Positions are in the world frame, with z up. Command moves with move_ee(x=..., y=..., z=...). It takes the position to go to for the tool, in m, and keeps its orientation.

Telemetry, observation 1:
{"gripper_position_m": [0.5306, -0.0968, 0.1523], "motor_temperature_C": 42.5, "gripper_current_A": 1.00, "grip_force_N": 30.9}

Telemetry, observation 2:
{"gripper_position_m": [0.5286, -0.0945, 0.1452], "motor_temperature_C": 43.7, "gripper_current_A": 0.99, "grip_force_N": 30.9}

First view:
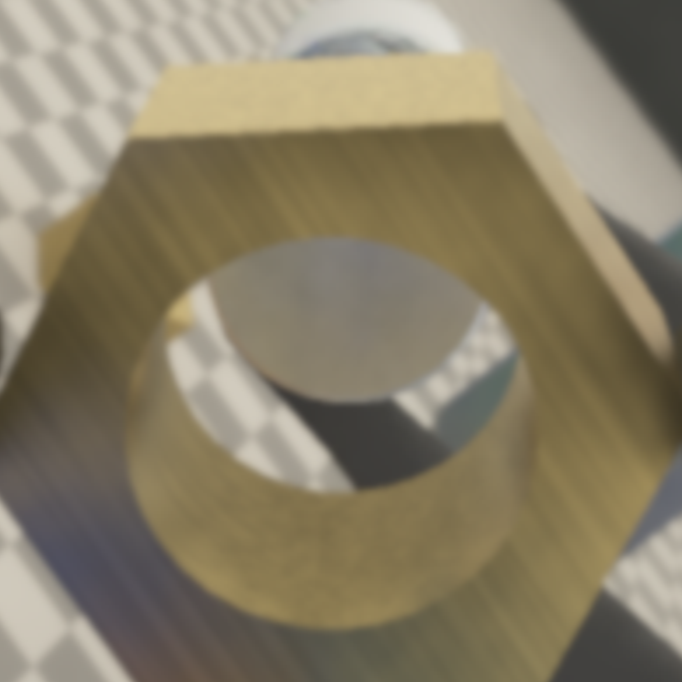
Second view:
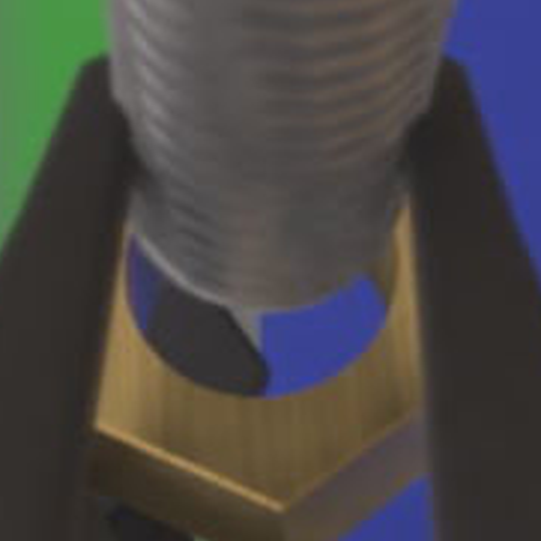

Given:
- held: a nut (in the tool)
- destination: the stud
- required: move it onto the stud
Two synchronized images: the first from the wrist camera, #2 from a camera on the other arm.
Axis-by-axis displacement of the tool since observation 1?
[-0.0020, 0.0023, -0.0071]
